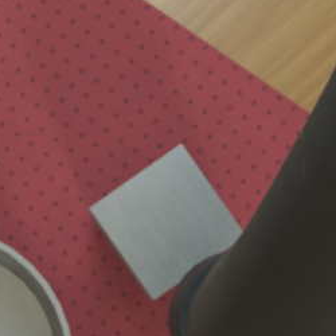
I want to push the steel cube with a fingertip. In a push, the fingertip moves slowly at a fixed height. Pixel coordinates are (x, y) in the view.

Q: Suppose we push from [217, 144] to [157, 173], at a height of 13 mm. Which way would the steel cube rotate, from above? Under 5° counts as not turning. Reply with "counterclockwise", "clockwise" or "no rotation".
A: counterclockwise
